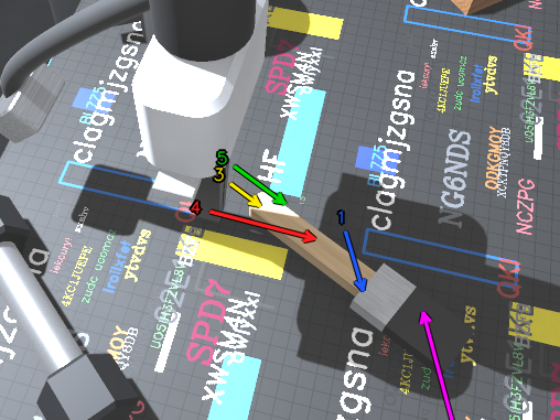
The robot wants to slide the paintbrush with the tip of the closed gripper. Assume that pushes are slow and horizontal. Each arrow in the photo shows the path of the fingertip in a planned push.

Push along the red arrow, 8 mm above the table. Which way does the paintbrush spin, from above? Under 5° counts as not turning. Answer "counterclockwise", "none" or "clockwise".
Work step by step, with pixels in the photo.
The push goes from (210, 211) to (313, 238).
In the photo, it goes mostly right.
The center of mass is at (364, 283).
The push's line passes above the center of mass.
Pushing right, above the center of mass, turns it clockwise.
Answer: clockwise
